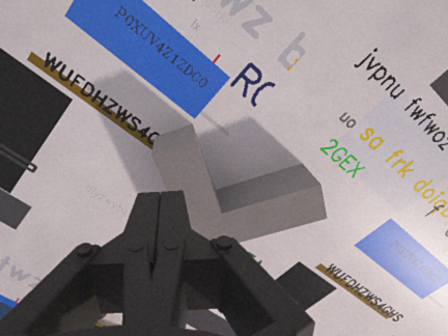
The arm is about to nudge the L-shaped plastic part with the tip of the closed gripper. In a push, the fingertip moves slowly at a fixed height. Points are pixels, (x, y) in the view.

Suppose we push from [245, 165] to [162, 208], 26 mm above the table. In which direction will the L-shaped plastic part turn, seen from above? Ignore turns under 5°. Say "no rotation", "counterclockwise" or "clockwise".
counterclockwise
